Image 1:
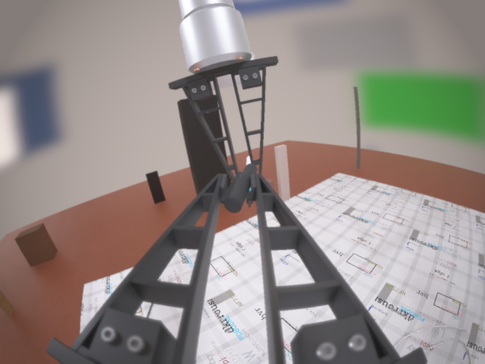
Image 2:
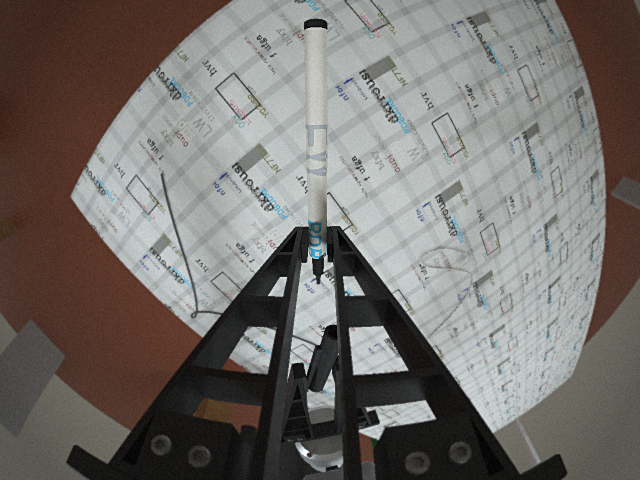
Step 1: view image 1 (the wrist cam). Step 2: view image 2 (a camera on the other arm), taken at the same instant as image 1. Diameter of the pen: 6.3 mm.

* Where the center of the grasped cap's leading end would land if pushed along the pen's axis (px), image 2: (335, 330)
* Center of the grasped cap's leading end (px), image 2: (335, 331)
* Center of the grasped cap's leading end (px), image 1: (251, 169)
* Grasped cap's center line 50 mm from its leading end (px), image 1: (233, 204)
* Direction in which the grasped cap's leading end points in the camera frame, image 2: [0.19, -0.86, -0.47]
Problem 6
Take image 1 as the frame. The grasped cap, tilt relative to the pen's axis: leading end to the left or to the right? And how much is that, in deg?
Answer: Right, 11°
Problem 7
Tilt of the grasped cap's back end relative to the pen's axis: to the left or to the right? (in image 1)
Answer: Left
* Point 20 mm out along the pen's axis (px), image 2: (318, 308)
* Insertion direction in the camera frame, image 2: [-0.01, -0.86, -0.51]
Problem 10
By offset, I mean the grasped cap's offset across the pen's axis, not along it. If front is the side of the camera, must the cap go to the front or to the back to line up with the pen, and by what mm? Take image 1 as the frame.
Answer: To the back, 34 mm.
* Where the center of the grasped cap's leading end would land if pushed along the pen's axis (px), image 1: (251, 168)
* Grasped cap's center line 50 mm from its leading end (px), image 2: (315, 384)
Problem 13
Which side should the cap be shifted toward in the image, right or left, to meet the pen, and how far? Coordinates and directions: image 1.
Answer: Left, 1 mm
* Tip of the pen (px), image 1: (249, 206)
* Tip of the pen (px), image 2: (318, 283)
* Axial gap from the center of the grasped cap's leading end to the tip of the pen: 0.1 cm
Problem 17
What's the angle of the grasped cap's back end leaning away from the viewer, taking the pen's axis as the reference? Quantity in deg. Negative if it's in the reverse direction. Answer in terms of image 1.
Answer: 0
